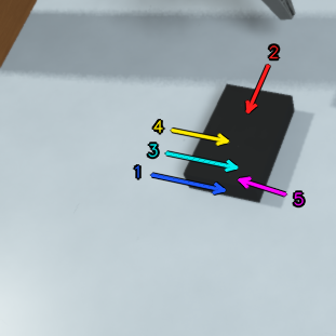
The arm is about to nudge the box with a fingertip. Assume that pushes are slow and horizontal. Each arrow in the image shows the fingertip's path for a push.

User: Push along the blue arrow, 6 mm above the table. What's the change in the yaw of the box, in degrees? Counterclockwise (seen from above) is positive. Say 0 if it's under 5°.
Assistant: 26
